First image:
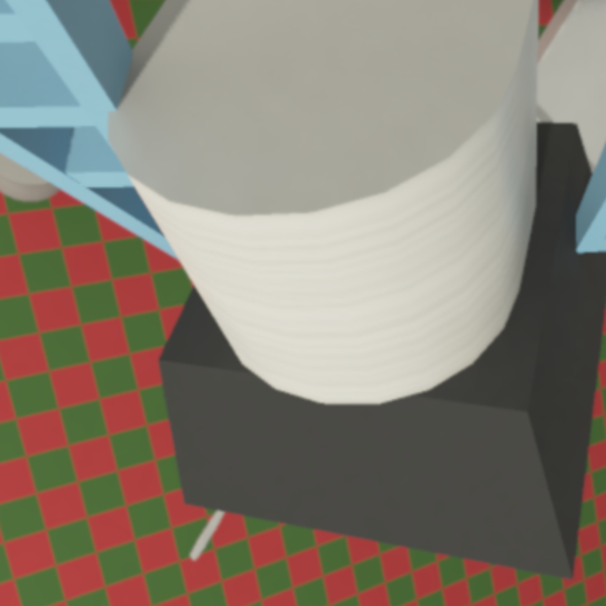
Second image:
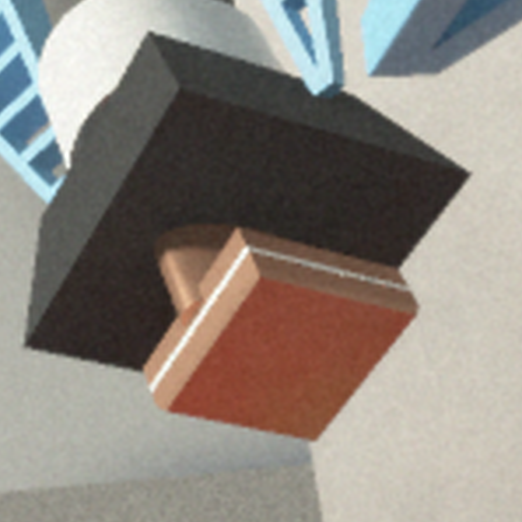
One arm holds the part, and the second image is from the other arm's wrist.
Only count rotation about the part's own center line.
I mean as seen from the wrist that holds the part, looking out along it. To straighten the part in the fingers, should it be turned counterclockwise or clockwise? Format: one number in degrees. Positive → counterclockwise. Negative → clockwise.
+15.0

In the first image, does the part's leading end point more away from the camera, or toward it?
Away

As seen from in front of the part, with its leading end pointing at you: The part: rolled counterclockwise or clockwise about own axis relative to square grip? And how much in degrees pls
15.0 degrees counterclockwise

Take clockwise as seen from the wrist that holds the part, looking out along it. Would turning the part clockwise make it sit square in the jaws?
No
